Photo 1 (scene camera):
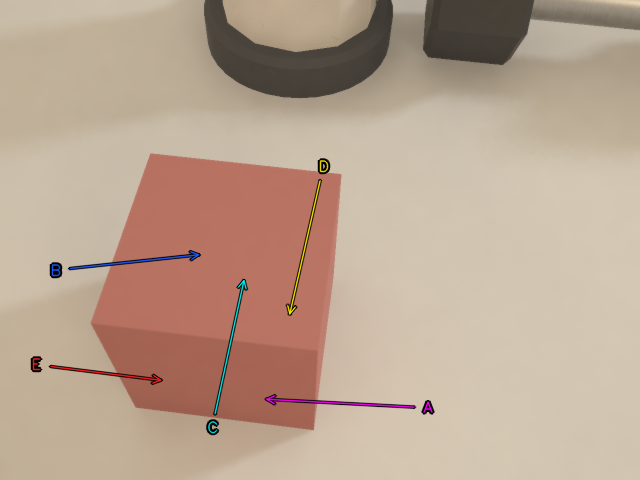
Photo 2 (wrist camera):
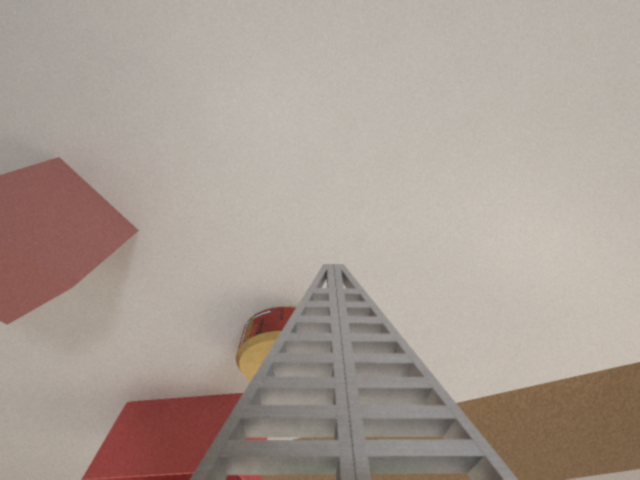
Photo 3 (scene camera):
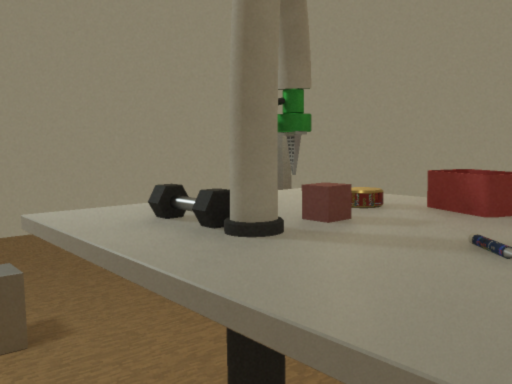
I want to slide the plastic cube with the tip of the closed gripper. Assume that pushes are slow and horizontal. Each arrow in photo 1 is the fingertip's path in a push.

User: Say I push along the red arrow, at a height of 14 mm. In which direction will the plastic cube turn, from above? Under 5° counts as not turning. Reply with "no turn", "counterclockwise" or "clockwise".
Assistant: counterclockwise
